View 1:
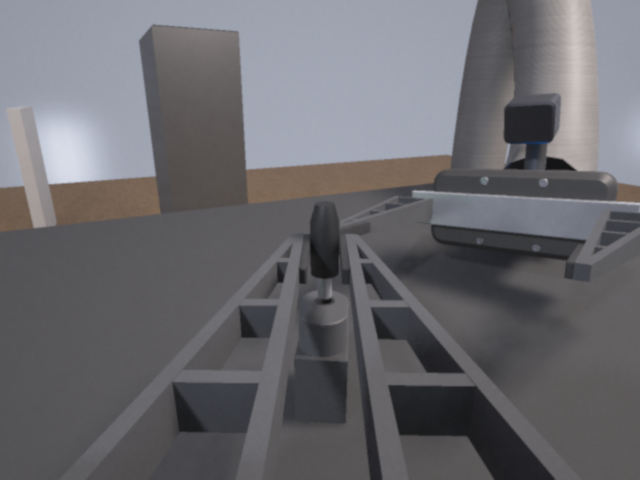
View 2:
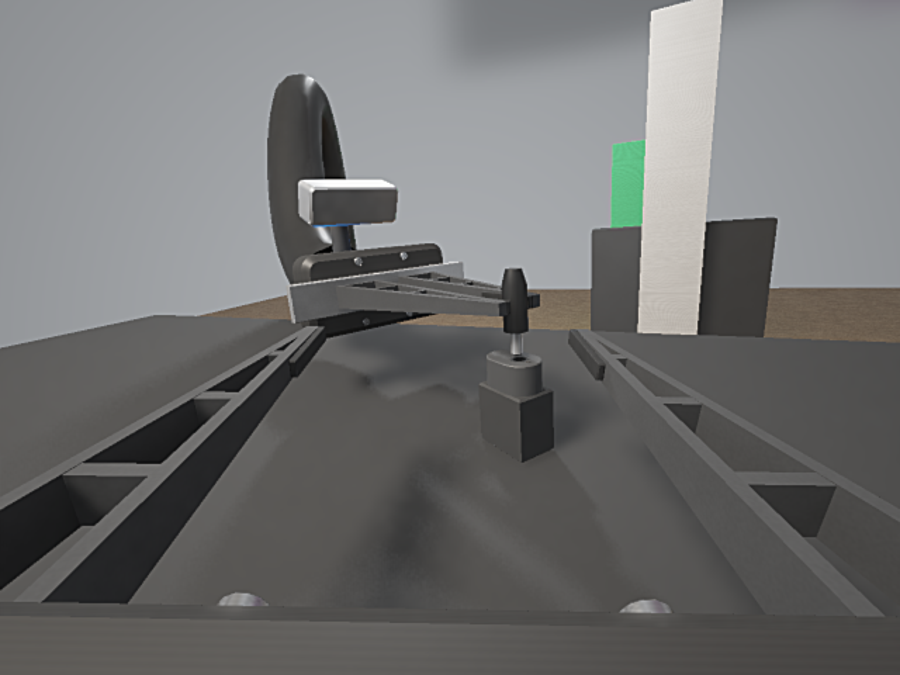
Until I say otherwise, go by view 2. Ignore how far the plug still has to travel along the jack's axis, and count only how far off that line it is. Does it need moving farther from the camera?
No.
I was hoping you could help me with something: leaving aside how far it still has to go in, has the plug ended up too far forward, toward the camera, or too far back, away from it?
back
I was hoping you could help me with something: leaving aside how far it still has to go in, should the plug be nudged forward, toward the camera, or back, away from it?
forward
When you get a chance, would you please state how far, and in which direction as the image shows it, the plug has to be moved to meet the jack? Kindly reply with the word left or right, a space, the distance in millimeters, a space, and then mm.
right 1 mm
